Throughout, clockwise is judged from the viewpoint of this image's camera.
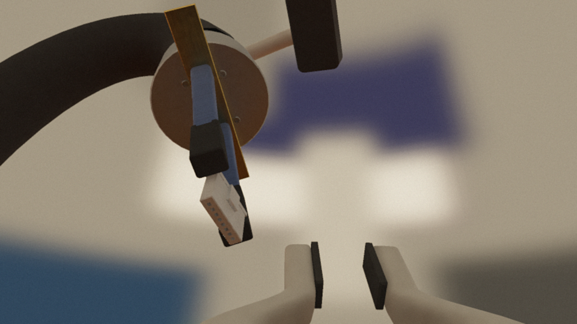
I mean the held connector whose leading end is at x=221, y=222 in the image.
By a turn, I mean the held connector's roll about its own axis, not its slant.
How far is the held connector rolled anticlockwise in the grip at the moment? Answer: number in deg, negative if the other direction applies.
10

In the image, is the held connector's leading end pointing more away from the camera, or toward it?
toward
